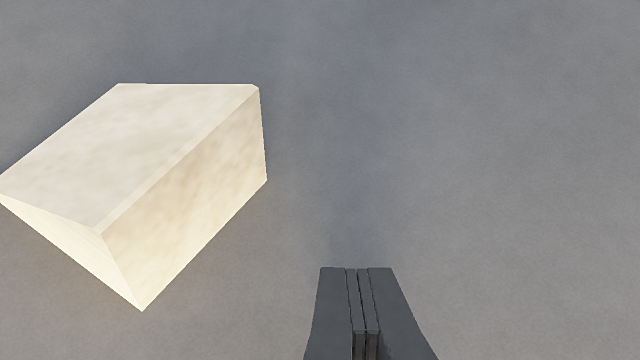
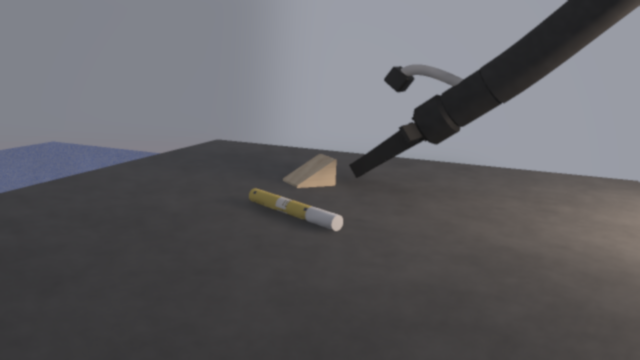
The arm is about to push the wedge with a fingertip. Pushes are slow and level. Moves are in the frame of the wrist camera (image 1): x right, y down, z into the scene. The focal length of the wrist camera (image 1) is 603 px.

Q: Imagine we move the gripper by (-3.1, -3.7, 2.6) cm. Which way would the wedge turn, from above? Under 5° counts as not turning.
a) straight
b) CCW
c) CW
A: b

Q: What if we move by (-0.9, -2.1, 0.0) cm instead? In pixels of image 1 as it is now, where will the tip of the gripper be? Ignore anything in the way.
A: (314, 214)

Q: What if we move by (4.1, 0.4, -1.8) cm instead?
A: (584, 357)

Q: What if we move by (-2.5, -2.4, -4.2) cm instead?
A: (193, 208)
